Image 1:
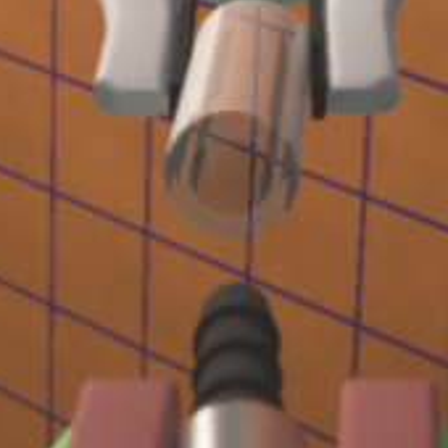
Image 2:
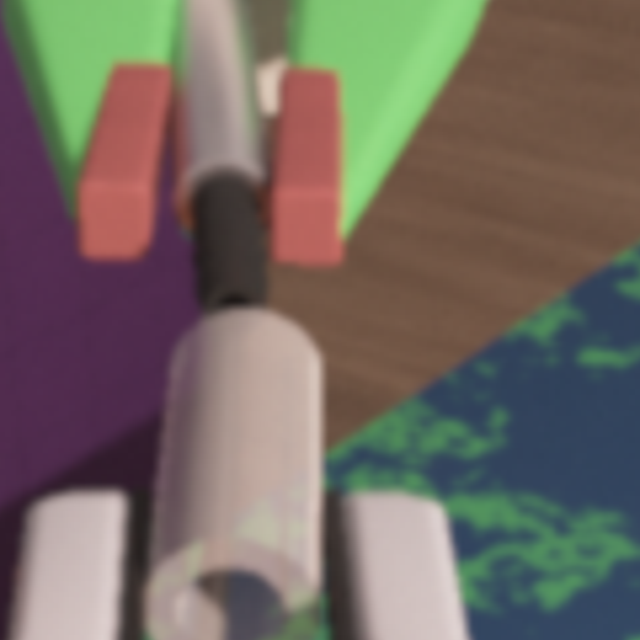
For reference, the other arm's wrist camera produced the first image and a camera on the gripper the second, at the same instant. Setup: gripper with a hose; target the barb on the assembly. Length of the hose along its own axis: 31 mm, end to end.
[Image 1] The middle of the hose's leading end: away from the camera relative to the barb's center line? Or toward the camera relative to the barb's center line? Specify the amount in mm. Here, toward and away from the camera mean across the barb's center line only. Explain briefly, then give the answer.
Image 1: leading end at (231, 176), barb at (236, 313)
Image 2: leading end at (246, 372), barb at (233, 311)
Let g be the gap along the axis, d the offset away from image 1's camera, and s the offset to the right in image 1
s ≈ -0.2 mm
In image 1 it looks 11.5 mm out along the axis: 0.47 g - 0.89 d = 11.5
In image 2 it looks 4.9 mm out along the axis: 0.47 g + 0.88 d - 0.08 s = 4.9
Solving: g = 17.4 mm, d = -3.7 mm
Final answer: toward, 3.7 mm
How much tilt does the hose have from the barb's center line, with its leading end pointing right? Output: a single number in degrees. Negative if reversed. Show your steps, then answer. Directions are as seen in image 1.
Leading end at (231, 176)
30 mm back along its center line: (252, 57)
If it were straight, that would be at (229, 52)
The difference has a component of 22.9 px right
At about 9.91 px/mm, that's 22.9 / 9.91 = 2.3 mm
Its tail end leans asin(2.3 / 30) = 4° that way, so its leading end points left
Final answer: -4
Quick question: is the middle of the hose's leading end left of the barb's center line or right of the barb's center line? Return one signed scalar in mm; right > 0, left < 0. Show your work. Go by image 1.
Leading end at (231, 176), barb at (236, 313)
Gap along the axis ≈ 17.5 mm
Pushed straight on, it lands at (232, 268)
Its miss has a component of 2.3 px left
Scale that way ≈ 12.75 px/mm
Offset = 2.3 / 12.75 = 0.2 mm
Final answer: -0.2
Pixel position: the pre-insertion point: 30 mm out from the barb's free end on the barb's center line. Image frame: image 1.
(233, 158)
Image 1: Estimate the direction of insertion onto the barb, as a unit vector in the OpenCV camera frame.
[0.09, 0.22, -0.97]
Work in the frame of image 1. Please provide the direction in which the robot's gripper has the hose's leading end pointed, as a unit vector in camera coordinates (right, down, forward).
[0.01, 0.21, -0.98]
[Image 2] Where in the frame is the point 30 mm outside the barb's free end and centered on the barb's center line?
(250, 500)
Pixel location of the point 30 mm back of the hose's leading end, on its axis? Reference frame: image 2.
(232, 600)
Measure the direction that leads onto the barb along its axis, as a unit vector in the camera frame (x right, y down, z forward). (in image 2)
[-0.03, -0.52, 0.85]
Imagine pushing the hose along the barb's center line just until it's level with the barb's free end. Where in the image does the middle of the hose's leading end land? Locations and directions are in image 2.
(236, 272)
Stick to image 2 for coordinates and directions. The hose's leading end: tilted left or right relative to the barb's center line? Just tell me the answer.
right
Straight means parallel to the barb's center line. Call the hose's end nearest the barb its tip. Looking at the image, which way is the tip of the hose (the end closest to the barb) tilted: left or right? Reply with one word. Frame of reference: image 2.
right
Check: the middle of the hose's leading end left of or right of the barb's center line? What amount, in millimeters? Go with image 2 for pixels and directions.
right, 0.6 mm
